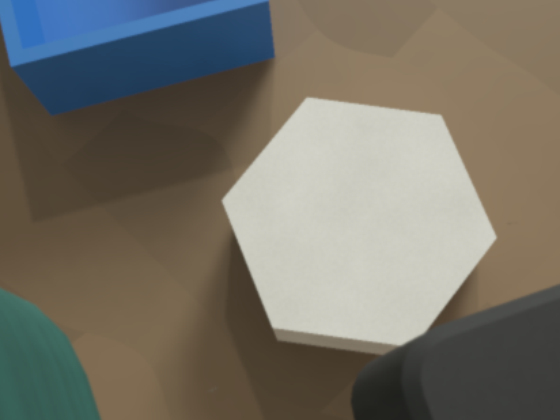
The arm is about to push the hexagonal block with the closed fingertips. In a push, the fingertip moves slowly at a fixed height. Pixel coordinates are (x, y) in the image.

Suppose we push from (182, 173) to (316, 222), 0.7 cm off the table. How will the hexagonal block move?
It slides along with almost no turn.
